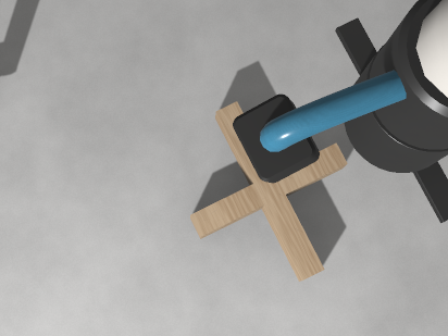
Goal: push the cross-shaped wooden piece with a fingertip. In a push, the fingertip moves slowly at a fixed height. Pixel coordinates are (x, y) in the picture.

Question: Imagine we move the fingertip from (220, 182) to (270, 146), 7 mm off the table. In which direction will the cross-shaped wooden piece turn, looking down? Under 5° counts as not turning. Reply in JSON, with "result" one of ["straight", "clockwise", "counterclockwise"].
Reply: {"result": "clockwise"}
